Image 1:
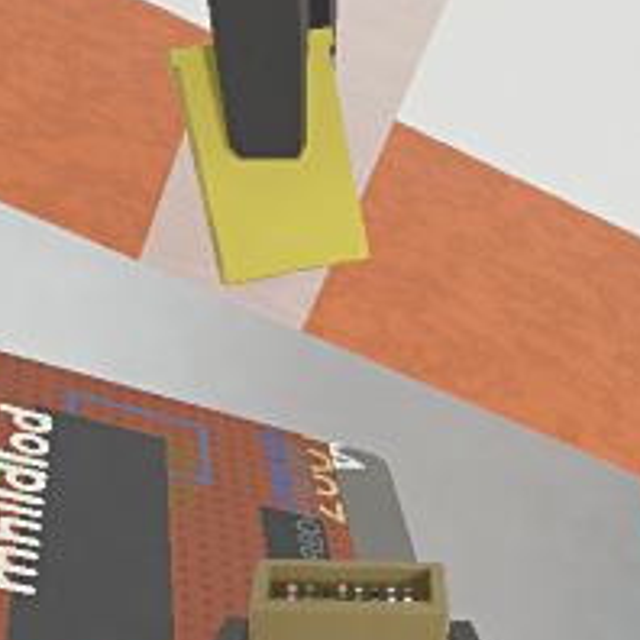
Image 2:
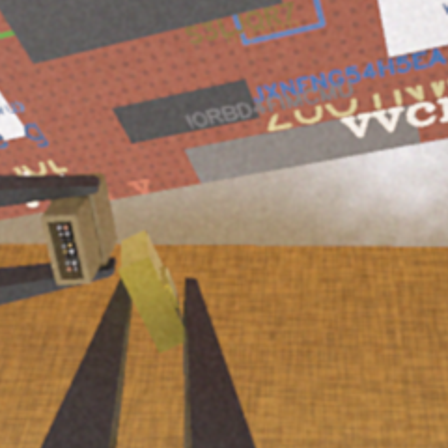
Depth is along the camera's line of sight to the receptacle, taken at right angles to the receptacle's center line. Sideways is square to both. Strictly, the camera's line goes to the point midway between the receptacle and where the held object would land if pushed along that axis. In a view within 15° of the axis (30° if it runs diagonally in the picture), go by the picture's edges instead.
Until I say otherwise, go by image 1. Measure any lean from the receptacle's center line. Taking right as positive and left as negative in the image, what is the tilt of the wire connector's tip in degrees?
12°
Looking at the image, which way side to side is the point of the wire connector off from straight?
Right
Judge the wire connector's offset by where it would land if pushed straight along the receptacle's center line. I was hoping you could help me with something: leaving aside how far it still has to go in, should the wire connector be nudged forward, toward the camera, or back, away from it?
forward
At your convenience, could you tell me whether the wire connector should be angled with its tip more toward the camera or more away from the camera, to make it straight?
Away
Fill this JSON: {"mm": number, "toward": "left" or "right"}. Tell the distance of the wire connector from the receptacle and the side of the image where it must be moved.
{"mm": 7, "toward": "right"}
